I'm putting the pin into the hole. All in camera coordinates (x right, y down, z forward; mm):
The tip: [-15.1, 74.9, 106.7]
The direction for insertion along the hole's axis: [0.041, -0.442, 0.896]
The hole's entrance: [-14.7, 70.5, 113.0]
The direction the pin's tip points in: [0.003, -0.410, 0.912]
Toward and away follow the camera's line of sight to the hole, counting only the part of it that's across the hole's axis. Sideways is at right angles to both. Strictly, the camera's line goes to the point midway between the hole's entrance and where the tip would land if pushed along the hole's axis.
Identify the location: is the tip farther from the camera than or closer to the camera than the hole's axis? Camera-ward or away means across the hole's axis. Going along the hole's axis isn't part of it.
Farther
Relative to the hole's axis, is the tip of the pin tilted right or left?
Left
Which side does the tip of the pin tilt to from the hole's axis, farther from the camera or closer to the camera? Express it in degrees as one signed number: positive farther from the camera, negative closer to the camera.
2
